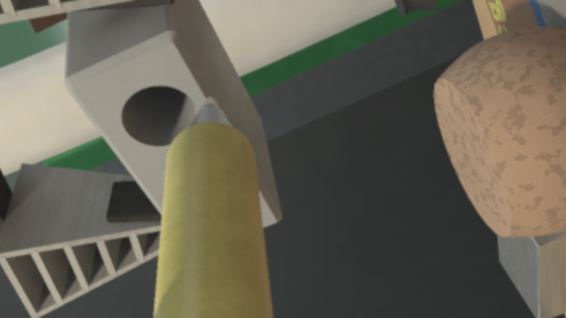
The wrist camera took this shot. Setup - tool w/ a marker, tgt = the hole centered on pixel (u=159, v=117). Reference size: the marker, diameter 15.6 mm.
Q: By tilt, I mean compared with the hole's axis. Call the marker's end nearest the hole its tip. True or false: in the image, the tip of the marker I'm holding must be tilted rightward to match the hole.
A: False
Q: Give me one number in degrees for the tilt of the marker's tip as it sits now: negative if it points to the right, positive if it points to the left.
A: -4°
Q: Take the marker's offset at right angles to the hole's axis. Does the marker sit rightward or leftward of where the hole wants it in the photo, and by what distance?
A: Rightward, 11 mm
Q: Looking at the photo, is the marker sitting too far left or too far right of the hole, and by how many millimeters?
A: Too far right, 11 mm
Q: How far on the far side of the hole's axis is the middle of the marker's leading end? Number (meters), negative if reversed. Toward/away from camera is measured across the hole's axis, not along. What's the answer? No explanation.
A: -0.006
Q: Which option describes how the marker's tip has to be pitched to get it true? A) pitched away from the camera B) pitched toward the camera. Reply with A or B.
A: B
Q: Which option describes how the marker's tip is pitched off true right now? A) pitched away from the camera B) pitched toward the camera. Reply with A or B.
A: A
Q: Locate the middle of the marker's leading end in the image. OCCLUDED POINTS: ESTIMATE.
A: (210, 100)
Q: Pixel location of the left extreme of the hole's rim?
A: (121, 121)
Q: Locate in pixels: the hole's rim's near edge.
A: (154, 85)
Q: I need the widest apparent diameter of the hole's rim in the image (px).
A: 76 px
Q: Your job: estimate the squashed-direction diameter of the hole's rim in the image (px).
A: 60 px
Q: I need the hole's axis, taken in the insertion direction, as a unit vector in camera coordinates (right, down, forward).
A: [-0.10, -0.76, 0.64]
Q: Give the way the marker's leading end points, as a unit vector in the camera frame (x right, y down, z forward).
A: [-0.02, -0.60, 0.80]
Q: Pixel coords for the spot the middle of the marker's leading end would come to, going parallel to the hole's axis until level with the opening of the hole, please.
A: (208, 88)
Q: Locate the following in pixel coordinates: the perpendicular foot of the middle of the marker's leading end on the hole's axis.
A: (160, 129)
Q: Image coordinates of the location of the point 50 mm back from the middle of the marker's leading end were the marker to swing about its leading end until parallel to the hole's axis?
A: (238, 292)
